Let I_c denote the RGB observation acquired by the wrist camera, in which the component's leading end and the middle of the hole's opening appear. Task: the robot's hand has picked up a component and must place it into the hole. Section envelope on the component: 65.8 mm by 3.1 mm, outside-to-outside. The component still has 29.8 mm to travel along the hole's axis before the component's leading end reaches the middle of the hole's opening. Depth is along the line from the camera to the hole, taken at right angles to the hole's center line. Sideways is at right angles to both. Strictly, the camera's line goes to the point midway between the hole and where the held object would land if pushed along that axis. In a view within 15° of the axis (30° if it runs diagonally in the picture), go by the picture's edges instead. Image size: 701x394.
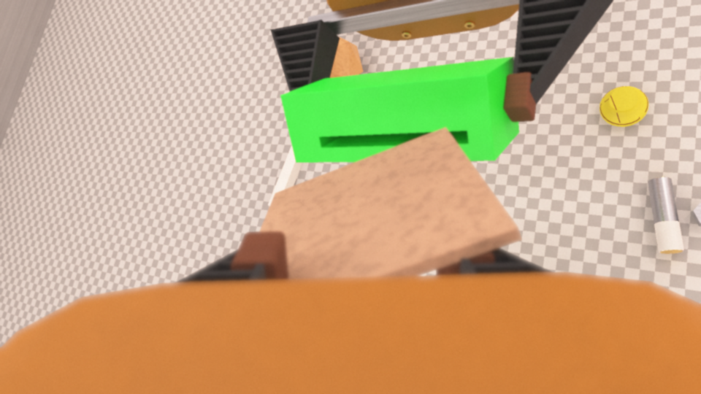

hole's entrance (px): (387, 139)
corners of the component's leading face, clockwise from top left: (275, 192), (445, 126), (448, 134), (278, 199)
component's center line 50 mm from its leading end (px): (362, 220)
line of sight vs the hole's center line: 32 degrees
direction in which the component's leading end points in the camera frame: [0.01, -0.35, 0.94]
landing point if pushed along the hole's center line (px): (395, 139)

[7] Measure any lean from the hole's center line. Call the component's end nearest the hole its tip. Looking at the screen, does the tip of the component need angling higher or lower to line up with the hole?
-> Lower

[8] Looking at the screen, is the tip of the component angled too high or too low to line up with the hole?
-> Too high

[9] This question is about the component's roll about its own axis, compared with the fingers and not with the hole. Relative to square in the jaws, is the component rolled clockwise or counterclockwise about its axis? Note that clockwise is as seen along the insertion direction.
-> counterclockwise

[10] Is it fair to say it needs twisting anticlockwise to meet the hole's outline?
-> No

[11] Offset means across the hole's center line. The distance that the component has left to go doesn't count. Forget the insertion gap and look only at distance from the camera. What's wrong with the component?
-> Too close to the camera.

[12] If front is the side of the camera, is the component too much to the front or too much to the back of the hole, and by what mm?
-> Too much to the front, 3.3 mm.

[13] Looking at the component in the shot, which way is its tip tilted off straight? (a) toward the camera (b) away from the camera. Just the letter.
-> b

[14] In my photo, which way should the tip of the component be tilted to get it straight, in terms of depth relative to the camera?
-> Toward the camera
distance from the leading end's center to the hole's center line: 3.7 mm
